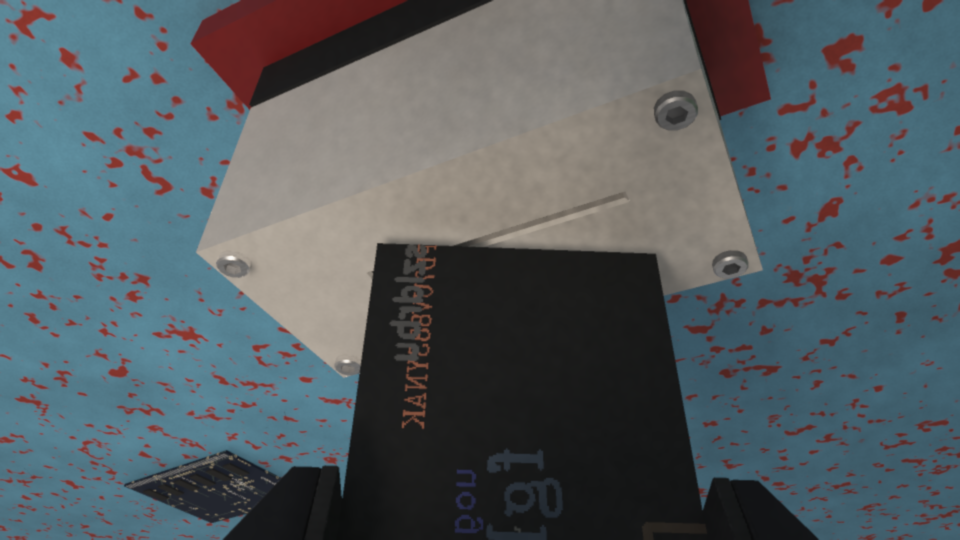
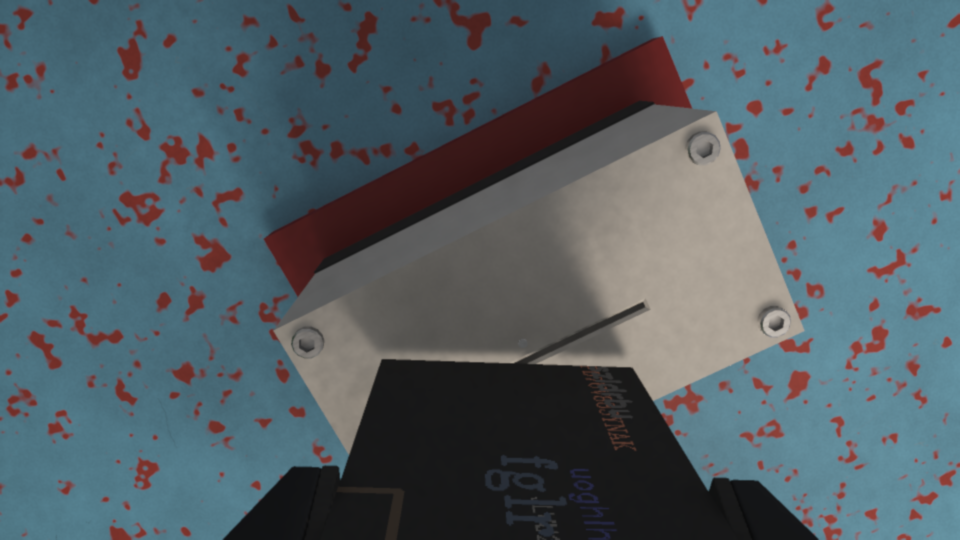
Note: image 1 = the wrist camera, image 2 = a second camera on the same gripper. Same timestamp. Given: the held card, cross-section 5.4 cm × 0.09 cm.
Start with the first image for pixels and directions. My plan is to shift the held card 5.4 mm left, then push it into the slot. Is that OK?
Not yet. Twist the held card 28.8° counterclockwise, as seen from its back end. Then make that move, and guide it straight in.
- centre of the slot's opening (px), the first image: [489, 239]
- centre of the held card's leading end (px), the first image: [517, 249]
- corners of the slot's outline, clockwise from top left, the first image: [374, 272], [618, 196], [620, 201], [378, 276]
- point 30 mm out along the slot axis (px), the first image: [485, 369]
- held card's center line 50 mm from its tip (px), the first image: [523, 502]
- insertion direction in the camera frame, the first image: [0.03, -0.76, 0.64]
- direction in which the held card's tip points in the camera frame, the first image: [0.01, -0.78, 0.63]
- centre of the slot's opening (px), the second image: [531, 359]
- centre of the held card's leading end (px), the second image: [507, 364]
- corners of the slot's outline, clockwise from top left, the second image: [422, 407], [640, 304], [642, 309], [425, 413]
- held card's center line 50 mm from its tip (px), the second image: [524, 485]
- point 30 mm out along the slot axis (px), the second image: [548, 421]
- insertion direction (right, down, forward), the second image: [-0.03, -0.25, 0.97]
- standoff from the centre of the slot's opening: 2.5 mm
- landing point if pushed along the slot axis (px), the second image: [506, 360]
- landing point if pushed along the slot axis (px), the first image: [517, 239]
